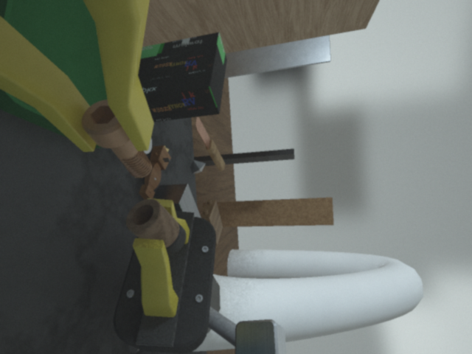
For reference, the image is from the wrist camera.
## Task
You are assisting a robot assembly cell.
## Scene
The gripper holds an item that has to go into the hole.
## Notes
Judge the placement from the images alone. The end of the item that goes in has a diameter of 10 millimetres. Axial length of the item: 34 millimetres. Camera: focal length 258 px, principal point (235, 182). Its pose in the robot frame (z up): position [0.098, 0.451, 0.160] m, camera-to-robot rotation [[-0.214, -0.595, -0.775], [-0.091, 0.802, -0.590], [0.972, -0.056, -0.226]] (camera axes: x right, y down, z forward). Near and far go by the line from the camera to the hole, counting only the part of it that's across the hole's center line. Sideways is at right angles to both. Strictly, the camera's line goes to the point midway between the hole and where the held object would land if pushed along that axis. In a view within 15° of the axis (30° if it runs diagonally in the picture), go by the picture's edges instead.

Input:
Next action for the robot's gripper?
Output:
Swing the item's rear end 3 degrees left and 17 degrees away from the camera, pivoting on its tip. Move the item 13.6 mm left and 5.9 mm towards the camera. Then guide it straight in.
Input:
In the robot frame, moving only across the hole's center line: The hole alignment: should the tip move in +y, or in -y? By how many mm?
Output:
14.2 mm +y
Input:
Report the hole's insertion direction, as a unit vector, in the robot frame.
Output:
[-1.00, 0.00, 0.07]
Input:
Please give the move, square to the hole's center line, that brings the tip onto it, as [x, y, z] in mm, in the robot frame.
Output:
[-0.3, 14.2, -4.2]
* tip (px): (141, 168)
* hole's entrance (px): (142, 214)
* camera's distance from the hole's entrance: 12.7 cm
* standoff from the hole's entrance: 15.4 mm
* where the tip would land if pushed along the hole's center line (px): (158, 188)
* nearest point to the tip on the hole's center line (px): (122, 196)
